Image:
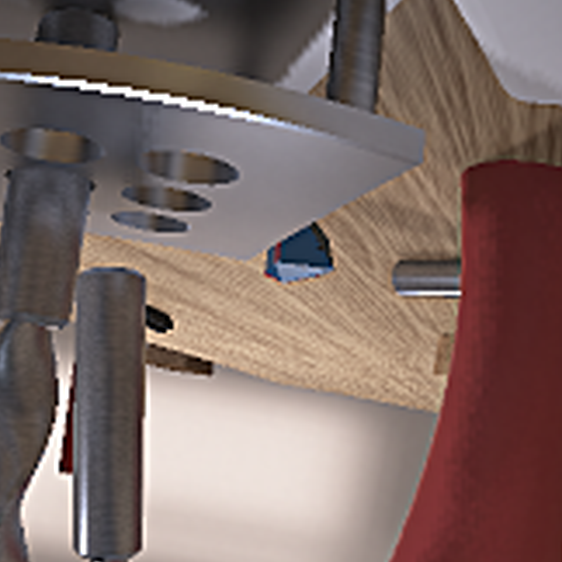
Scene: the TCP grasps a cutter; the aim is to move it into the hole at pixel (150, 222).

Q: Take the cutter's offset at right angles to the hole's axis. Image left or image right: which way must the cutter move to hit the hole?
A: Image right
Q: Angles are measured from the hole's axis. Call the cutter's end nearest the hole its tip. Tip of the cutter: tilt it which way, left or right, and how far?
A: 8° to the right
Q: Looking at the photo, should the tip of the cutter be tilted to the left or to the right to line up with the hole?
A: To the right.
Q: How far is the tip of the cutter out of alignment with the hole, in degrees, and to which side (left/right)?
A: 8 degrees, left
